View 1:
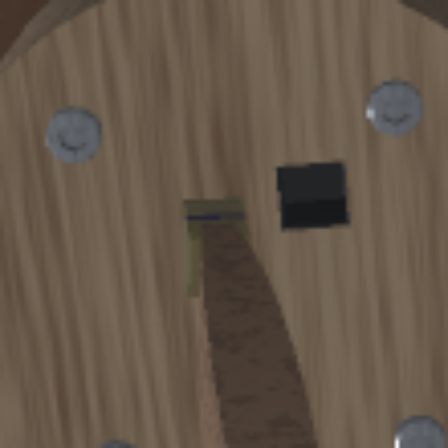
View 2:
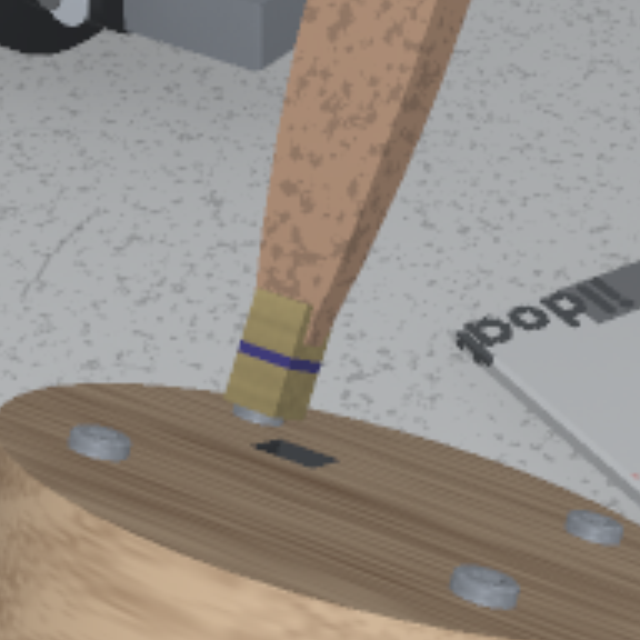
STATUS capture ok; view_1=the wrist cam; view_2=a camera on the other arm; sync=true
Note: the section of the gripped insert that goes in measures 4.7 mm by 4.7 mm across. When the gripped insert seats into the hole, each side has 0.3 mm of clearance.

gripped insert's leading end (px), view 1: (211, 224)
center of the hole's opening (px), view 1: (313, 196)
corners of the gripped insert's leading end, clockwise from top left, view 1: (183, 198), (241, 197), (239, 251), (182, 252)
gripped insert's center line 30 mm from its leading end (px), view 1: (243, 394)
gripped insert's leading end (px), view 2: (263, 410)
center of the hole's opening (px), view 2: (295, 453)
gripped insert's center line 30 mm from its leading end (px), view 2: (376, 36)
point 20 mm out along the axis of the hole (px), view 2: (354, 216)
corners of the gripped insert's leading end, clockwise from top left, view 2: (222, 399), (254, 403), (303, 421), (273, 418)
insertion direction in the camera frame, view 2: [-0.23, 0.96, 0.14]
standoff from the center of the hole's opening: 4 mm
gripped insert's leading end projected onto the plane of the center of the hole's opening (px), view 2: (250, 465)
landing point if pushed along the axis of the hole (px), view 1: (214, 205)
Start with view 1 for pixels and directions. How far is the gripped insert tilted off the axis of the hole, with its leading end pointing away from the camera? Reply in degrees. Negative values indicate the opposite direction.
0
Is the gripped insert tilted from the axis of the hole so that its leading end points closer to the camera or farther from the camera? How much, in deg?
0 deg
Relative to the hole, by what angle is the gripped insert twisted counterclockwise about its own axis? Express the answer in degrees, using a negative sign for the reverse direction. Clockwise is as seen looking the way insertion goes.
-7
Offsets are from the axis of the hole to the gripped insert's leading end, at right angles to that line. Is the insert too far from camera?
Yes
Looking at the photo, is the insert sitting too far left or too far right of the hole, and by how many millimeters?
Too far left, 8 mm
